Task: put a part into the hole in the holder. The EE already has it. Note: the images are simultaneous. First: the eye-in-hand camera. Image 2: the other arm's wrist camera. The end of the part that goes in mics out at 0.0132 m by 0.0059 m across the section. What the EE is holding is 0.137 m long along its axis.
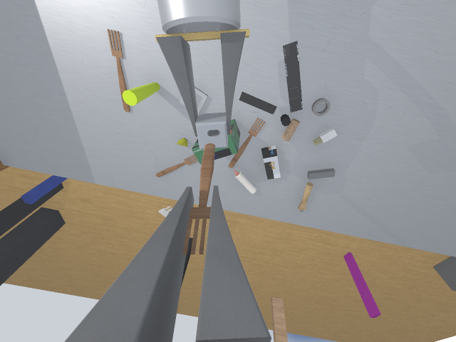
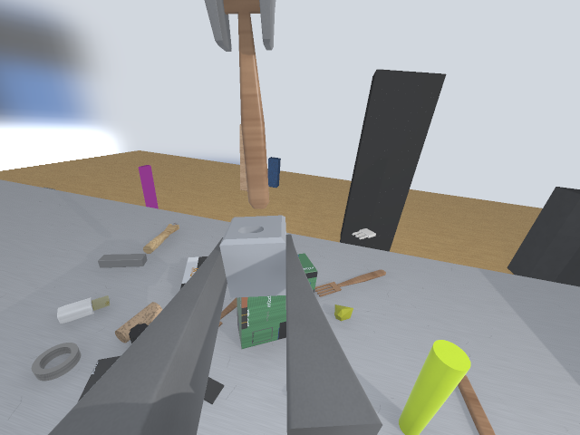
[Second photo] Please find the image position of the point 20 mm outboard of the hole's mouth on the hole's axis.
(247, 199)

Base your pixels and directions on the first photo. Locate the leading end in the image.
(210, 144)

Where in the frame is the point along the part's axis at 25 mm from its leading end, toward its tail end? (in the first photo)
(208, 156)

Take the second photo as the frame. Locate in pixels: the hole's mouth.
(251, 229)

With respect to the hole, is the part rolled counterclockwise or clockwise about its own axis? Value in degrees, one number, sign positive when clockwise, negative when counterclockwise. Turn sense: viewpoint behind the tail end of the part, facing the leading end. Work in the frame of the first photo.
2

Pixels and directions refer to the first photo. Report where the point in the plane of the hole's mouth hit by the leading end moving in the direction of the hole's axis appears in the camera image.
(210, 141)

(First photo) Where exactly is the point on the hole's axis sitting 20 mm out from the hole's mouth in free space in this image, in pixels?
(212, 139)

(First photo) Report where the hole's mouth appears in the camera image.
(213, 133)

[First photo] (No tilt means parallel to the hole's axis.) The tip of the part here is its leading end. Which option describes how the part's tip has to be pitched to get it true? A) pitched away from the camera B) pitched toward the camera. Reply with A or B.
A

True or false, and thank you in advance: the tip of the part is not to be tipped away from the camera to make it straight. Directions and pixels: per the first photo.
False

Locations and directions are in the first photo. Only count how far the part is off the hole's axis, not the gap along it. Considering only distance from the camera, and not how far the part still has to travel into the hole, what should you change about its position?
Move it closer to the camera

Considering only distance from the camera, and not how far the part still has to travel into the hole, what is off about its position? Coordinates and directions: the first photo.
It is too far from the camera

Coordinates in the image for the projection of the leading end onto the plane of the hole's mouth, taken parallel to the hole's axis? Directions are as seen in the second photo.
(261, 221)

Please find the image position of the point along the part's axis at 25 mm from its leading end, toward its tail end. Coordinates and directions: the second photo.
(256, 167)

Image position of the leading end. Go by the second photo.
(259, 207)

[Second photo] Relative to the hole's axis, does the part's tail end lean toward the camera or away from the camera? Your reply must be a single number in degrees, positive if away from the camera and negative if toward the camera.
6

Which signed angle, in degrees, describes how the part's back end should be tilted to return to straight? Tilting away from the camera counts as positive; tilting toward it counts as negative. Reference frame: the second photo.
-6°
